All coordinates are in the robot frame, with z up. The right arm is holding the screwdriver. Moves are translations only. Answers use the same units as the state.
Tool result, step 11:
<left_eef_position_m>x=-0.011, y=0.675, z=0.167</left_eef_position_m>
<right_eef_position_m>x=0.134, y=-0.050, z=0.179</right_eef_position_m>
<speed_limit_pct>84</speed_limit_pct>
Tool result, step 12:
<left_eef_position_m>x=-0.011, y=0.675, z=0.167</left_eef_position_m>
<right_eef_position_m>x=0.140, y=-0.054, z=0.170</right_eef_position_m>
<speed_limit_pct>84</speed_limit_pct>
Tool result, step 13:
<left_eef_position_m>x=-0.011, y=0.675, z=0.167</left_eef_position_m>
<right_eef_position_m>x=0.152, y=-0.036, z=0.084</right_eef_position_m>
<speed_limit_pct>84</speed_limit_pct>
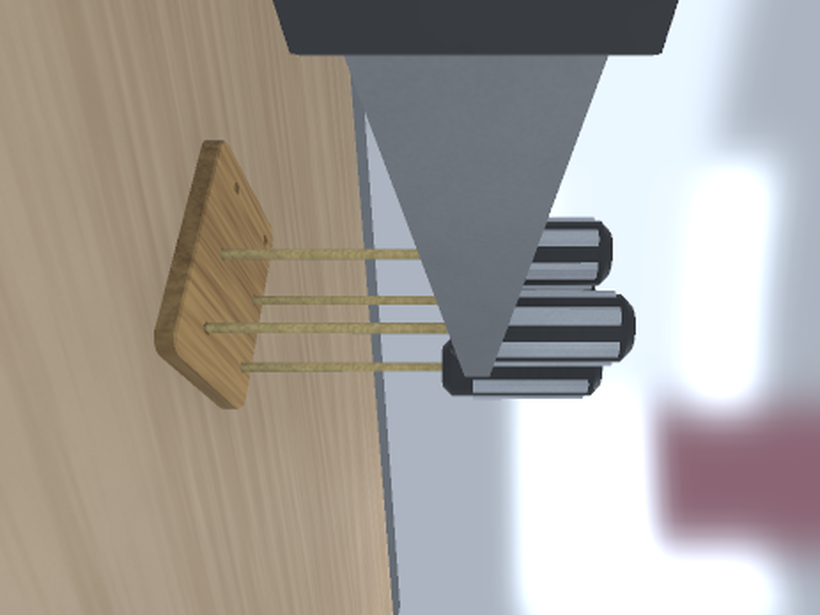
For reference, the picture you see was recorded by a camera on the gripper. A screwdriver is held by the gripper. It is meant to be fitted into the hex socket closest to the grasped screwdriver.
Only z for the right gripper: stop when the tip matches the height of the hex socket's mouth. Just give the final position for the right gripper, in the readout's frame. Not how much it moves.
x=0.152, y=-0.036, z=0.084

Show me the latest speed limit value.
84%

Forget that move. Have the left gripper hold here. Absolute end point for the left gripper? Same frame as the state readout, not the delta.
x=-0.011, y=0.675, z=0.167
